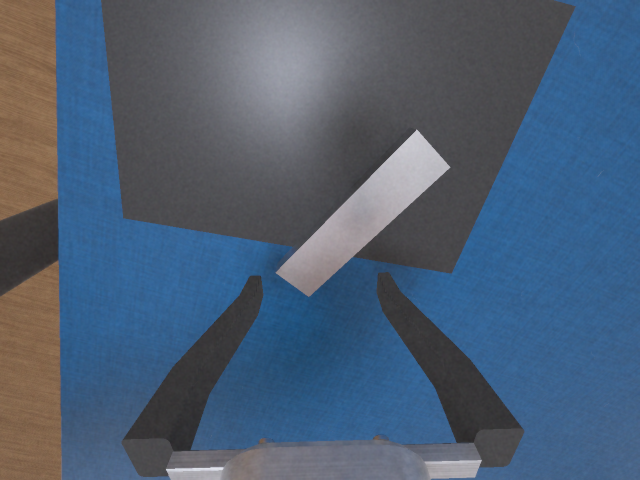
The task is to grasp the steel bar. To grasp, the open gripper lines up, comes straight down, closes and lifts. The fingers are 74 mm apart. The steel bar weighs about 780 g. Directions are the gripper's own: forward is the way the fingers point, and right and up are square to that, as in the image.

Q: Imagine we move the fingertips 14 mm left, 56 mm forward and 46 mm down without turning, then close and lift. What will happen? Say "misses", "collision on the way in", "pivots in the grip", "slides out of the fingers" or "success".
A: slides out of the fingers
